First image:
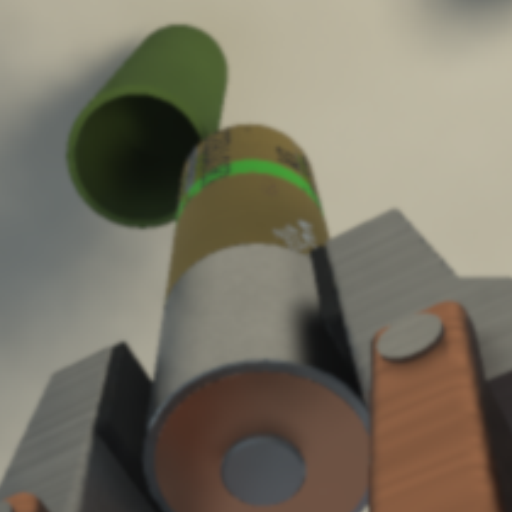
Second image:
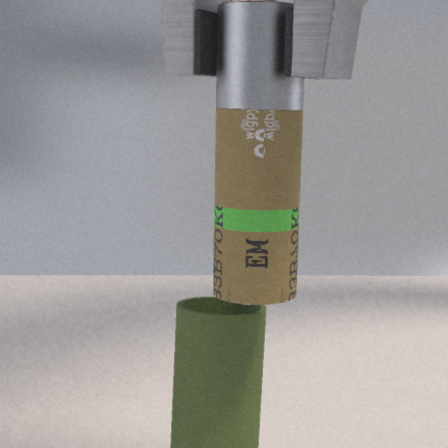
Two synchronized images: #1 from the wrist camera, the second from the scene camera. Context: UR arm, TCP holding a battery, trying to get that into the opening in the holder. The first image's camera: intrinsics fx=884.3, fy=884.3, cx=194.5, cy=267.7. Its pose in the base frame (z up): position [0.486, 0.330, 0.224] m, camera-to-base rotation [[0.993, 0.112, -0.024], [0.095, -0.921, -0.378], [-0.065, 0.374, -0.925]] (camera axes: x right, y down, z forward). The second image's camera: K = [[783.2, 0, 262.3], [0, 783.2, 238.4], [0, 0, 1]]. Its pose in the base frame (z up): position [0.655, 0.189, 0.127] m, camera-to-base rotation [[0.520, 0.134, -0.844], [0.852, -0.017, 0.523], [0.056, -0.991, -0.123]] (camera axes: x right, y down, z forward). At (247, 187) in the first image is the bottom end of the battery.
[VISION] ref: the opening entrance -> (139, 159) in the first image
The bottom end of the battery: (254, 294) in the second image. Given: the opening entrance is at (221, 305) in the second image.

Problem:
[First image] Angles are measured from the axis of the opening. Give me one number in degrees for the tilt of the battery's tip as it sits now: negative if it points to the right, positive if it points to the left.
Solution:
+2.4°
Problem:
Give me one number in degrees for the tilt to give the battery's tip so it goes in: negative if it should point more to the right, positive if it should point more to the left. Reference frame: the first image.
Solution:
-2.4°
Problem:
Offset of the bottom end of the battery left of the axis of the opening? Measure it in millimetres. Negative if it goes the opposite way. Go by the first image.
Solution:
-18.1
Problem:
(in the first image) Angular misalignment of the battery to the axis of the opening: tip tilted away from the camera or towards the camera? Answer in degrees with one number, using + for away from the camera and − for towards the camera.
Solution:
-2.8
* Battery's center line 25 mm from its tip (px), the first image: (251, 252)
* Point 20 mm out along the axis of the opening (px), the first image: (122, 195)
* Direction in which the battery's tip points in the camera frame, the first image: [0.04, -0.43, 0.90]
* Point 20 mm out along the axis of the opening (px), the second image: (225, 232)
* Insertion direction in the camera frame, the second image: [-0.06, 0.99, 0.12]
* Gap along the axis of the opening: 6.7 mm
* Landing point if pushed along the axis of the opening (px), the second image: (253, 320)
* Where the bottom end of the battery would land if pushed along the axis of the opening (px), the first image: (248, 175)
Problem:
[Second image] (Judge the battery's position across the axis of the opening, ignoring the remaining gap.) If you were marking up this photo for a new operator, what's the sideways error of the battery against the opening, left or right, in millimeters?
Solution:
Right, 8.4 mm
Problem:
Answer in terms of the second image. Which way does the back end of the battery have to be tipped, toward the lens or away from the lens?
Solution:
Away from the lens
